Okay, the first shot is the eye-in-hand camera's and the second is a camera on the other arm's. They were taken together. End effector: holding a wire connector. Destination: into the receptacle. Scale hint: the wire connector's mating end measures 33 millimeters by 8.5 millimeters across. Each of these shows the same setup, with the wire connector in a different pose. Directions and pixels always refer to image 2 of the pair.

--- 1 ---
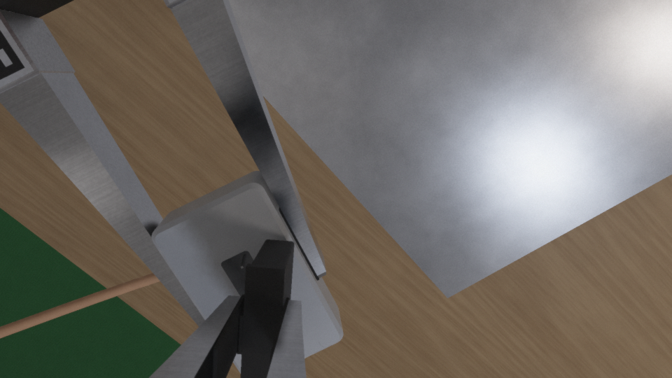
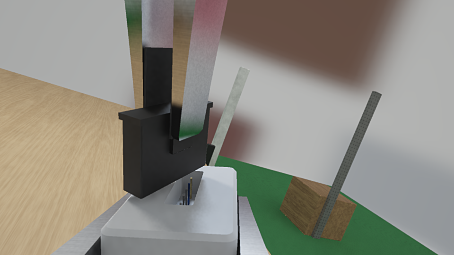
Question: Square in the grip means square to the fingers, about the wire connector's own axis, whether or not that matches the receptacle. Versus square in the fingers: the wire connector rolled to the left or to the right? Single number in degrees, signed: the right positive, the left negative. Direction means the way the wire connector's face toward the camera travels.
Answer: 0
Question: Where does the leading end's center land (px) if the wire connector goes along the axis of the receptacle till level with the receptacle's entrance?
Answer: (168, 185)
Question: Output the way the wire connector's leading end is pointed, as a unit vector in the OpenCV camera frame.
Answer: [-0.10, 0.95, 0.31]

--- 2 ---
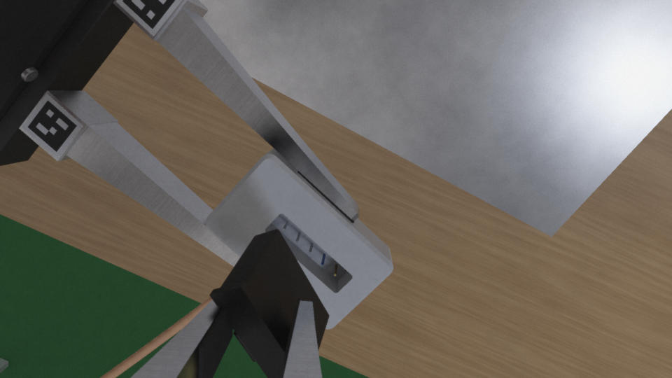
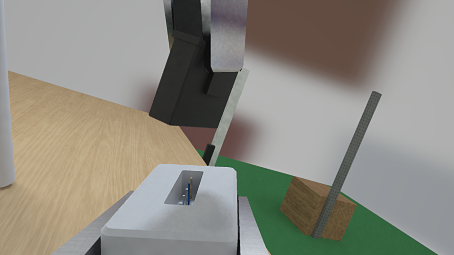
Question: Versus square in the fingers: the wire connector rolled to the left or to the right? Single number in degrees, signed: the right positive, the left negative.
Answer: 30
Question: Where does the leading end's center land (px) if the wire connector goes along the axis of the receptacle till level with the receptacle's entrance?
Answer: (185, 188)
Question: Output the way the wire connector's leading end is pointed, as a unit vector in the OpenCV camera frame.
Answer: [-0.35, 0.93, 0.11]
